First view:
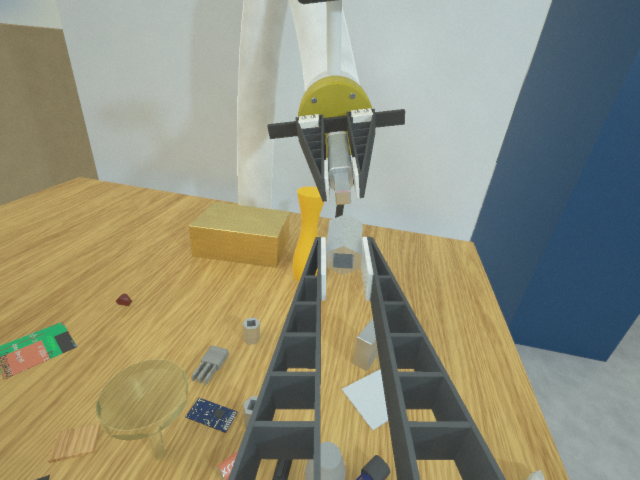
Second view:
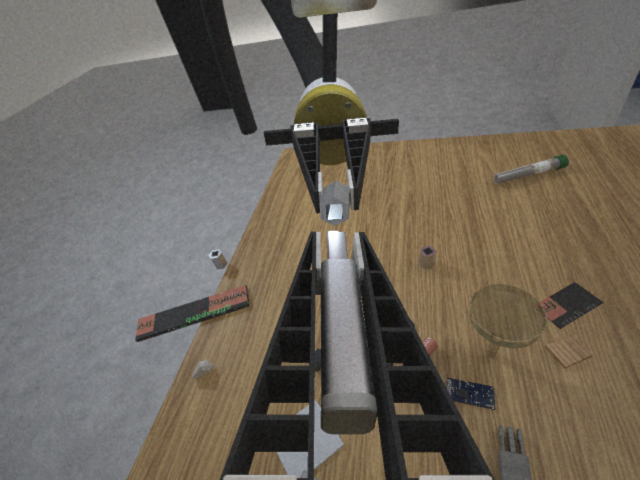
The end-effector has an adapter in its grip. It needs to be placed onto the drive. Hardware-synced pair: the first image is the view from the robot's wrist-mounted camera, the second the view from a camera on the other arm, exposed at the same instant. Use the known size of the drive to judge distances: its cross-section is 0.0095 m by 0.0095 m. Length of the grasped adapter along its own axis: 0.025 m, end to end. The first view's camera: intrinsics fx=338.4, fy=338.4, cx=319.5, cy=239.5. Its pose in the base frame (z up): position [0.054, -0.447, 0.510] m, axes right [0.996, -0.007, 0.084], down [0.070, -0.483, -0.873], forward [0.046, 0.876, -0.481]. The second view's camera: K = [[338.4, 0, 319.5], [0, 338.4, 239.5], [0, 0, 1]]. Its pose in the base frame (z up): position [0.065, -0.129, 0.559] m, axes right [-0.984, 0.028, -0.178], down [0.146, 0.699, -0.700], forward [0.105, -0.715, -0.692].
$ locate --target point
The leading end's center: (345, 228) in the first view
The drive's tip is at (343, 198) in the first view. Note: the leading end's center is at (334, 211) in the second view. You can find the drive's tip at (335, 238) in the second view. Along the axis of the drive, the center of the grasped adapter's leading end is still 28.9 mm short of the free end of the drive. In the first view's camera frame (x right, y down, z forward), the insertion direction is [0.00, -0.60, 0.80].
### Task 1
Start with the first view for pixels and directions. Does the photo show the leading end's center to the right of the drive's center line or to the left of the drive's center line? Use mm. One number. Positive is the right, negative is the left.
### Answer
0
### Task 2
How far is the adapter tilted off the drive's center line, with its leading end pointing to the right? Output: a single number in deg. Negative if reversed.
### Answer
6
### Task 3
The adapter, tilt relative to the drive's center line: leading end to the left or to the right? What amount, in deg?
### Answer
6° right
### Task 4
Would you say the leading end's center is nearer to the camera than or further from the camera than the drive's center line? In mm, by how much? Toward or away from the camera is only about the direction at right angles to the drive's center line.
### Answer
2 mm further
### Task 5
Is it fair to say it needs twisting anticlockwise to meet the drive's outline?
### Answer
Yes
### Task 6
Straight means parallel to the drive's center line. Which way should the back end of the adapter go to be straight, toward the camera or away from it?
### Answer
Toward the camera, by 5°.
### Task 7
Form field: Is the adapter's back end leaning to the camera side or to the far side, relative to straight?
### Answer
The back end leans 5° to the far side.
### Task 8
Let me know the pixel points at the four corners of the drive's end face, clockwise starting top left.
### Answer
(336, 193), (349, 191), (350, 203), (337, 204)
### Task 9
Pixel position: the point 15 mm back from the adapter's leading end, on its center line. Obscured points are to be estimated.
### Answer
(344, 247)
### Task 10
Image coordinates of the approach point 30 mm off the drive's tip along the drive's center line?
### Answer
(346, 226)
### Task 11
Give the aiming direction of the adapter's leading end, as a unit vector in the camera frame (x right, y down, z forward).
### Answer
[0.11, -0.66, 0.74]
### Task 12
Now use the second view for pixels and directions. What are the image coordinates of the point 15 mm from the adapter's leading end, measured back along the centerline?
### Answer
(335, 201)
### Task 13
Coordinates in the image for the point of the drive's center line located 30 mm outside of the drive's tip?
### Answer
(333, 208)
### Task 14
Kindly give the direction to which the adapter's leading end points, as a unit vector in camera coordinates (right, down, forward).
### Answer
[-0.11, 0.53, -0.84]
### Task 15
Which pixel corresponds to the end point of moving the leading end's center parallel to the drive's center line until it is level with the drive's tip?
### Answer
(336, 241)
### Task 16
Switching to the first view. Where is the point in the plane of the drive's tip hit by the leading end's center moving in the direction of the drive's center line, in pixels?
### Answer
(342, 201)
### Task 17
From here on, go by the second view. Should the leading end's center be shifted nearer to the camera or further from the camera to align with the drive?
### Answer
Nearer
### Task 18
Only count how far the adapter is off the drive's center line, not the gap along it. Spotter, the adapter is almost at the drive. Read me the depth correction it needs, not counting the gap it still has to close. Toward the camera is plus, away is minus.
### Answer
+2 mm
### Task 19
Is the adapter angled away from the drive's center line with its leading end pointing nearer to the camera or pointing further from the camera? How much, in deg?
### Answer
5° nearer
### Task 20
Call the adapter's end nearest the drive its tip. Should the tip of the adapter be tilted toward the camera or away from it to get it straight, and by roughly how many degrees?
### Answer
Away from the camera, 5°
